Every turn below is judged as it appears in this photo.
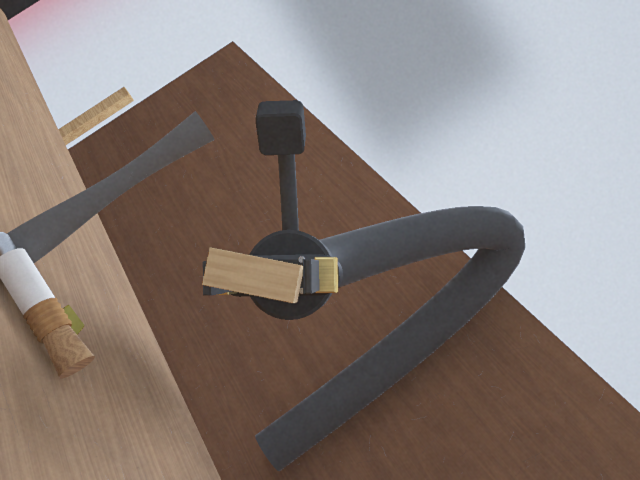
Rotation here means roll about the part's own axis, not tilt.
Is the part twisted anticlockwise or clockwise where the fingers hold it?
Clockwise
